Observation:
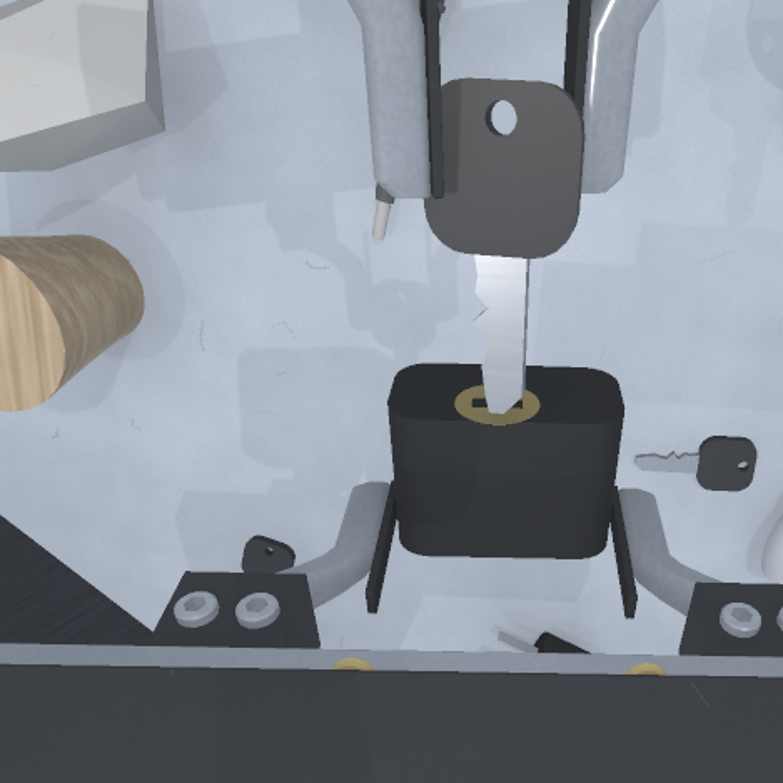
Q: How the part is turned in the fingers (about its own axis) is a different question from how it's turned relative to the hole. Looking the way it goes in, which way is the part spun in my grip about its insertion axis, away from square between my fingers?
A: Clockwise

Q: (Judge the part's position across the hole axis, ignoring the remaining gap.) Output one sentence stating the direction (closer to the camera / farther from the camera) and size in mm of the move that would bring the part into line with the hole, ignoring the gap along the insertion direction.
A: Move it 4.2 mm farther from the camera.

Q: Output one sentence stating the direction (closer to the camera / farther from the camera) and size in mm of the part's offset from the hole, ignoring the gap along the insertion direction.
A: The part is 4.2 mm closer to the camera.

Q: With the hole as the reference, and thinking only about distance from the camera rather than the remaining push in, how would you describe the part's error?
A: Closer to the camera than the target

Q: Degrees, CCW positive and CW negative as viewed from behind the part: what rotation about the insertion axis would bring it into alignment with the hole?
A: 10.9°

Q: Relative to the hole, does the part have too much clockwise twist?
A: Yes.

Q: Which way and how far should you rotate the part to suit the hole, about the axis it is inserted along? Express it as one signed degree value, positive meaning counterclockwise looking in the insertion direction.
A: +10.9°

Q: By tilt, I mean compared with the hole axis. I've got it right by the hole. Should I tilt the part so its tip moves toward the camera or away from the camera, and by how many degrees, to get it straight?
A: Tip away from the camera, 5.7°

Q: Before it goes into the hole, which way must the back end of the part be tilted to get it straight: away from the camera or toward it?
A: The back end must be tilted 5.7° toward the camera.

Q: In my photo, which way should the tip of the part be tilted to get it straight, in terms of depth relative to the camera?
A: Away from the camera
